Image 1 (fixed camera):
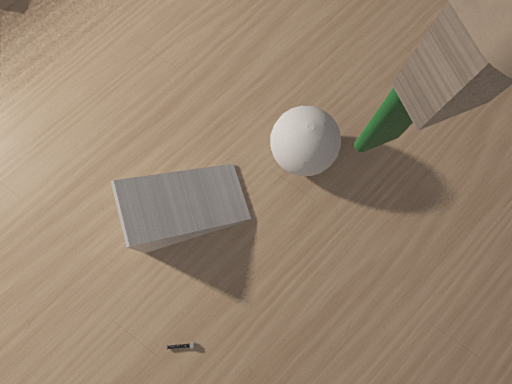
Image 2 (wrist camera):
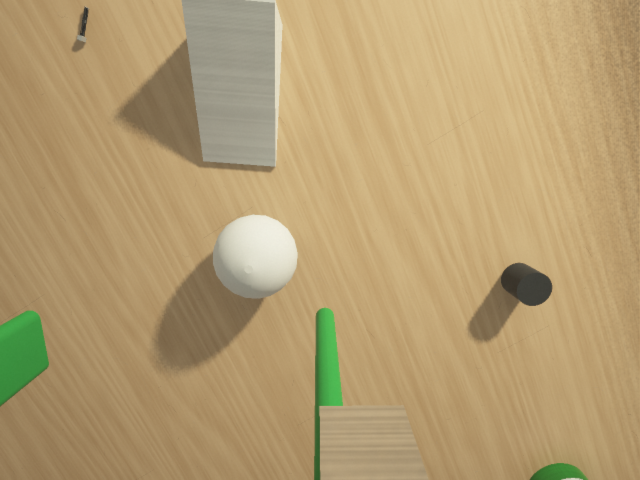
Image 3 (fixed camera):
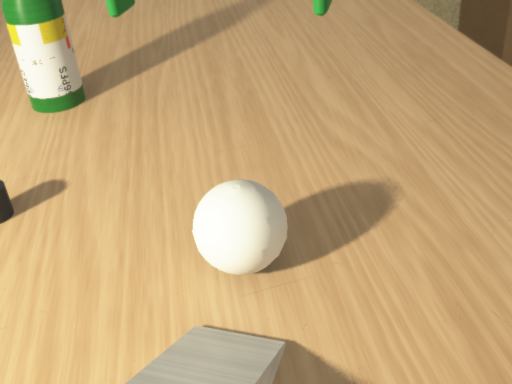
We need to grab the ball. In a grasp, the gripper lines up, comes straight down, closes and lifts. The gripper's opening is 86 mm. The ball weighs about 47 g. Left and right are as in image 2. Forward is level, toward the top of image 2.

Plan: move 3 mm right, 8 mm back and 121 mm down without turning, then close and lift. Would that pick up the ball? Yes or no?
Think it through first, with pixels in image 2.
Open fingertips: [186, 258] and [322, 257]
Their height above the table: 30 mm
Way in: clear.
The fingers overlap it by 24 mm from their tips.
Width at the pads: 51 mm
Once gripped, the pads press on it about 10° from head-on.
Weight: about 47 g
Center of mass: [255, 256], 0 mm horizontally from the middle of where it's gripped
The pads can hold that.
Answer: Yes

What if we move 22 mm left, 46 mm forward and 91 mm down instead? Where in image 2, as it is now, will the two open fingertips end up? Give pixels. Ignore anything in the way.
[109, 175] and [273, 173]

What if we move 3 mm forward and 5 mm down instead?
[56, 324] and [315, 322]

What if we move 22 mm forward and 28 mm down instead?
[88, 249] and [315, 247]

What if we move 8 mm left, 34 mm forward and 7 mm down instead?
[19, 229] and [290, 227]

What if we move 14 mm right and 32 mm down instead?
[136, 299] and [349, 298]

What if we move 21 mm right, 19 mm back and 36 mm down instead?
[162, 339] and [365, 337]
